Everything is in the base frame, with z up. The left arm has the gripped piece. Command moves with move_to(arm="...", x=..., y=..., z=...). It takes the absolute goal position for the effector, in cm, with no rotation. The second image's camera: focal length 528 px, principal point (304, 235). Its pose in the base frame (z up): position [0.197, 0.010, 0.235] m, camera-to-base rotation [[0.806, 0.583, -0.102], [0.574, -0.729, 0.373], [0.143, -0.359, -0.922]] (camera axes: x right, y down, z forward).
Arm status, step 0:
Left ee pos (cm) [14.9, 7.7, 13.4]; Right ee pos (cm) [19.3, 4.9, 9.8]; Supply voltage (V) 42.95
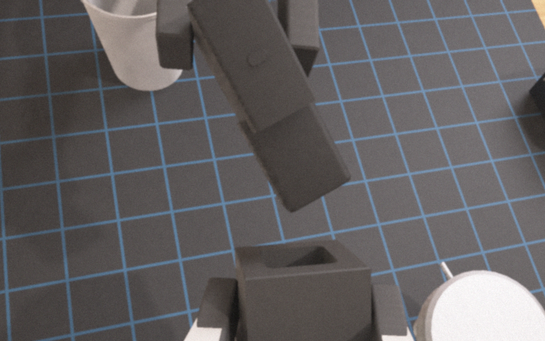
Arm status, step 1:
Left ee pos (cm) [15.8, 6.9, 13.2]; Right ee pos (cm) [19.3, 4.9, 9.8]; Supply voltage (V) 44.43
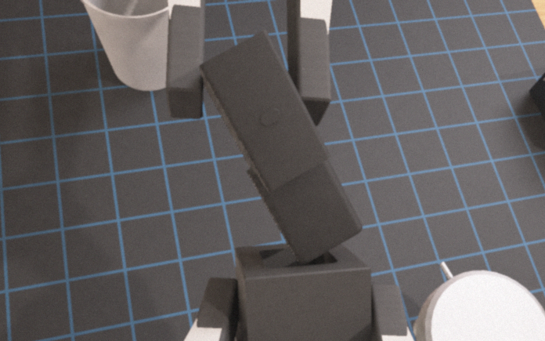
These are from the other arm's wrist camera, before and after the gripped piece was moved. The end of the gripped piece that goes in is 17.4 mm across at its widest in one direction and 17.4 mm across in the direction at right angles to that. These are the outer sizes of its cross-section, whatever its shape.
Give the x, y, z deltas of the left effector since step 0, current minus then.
[0.9, -0.8, -0.2]
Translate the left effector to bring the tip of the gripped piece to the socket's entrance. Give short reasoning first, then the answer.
Now at [15.8, 6.9, 13.2]
Move by [-0.4, -0.6, -0.5]
x: 15.8 - 0.4 = 15.4
y: 6.9 - 0.6 = 6.3
z: 13.2 - 0.5 = 12.7
=> move_to(arm="left", x=15.4, y=6.3, z=12.7)
